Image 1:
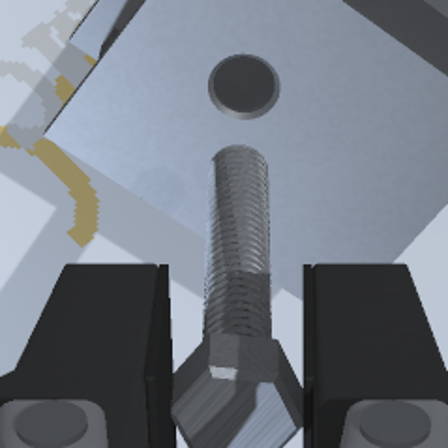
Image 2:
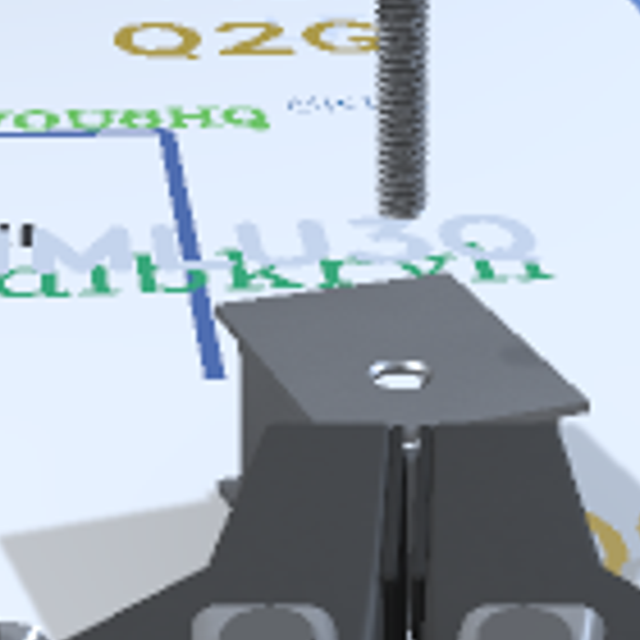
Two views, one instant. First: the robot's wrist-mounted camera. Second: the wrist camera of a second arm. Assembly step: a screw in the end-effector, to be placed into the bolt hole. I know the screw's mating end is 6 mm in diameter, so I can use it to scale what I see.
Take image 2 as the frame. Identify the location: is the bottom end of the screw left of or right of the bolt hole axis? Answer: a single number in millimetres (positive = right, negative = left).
-1
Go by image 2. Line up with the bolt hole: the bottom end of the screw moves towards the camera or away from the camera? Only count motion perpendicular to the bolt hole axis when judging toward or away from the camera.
Away
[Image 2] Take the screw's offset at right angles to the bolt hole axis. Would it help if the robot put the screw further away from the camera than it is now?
Yes
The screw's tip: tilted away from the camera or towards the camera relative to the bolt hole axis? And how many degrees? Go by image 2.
1 deg towards
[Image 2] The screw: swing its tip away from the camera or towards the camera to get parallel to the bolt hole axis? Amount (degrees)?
1 deg away
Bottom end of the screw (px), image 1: [238, 169]
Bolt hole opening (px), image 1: [244, 87]
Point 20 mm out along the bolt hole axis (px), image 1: [239, 174]
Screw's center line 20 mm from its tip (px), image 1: [237, 277]
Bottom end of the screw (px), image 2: [401, 211]
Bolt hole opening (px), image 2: [401, 374]
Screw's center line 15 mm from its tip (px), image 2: [402, 86]
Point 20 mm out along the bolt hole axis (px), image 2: [406, 219]
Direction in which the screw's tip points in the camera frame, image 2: [-0.02, 0.89, 0.46]
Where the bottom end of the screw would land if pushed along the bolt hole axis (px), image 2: [396, 378]
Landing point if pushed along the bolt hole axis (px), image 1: [243, 76]
